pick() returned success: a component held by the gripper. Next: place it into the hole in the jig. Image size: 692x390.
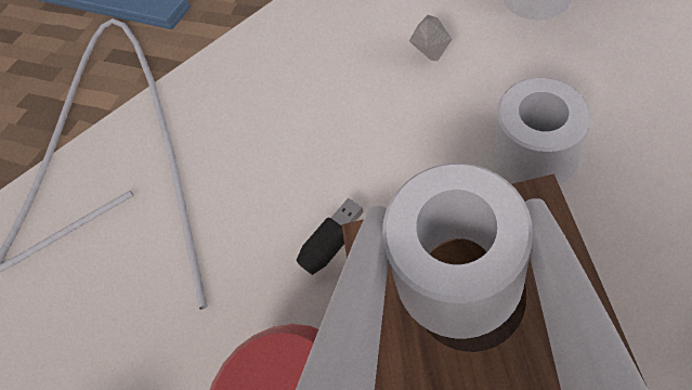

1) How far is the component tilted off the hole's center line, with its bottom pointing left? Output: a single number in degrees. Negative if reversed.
0
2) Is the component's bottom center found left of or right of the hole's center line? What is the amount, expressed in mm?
2.9 mm left
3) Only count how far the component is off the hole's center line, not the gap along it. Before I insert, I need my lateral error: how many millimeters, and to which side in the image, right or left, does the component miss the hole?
2.9 mm, left
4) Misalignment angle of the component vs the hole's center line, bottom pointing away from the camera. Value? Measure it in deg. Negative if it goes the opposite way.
0
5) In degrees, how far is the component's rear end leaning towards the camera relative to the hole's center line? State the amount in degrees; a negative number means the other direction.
0
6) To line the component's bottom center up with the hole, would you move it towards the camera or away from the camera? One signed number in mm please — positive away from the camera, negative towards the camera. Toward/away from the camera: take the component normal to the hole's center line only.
4.2
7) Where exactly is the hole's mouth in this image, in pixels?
(469, 291)
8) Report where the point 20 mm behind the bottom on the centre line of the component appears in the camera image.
(457, 243)
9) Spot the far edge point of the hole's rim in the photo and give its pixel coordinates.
(466, 238)
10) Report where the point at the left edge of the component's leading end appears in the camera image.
(395, 271)
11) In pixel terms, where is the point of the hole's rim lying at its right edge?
(526, 291)
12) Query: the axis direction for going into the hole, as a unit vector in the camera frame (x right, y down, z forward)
[0.09, 0.61, 0.79]
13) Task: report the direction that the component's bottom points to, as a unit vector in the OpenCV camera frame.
[0.09, 0.61, 0.79]
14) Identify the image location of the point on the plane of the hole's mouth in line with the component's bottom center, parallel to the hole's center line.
(461, 304)
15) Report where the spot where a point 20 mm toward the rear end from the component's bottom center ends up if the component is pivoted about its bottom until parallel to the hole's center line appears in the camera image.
(457, 243)
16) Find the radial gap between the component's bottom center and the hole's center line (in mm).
5.2
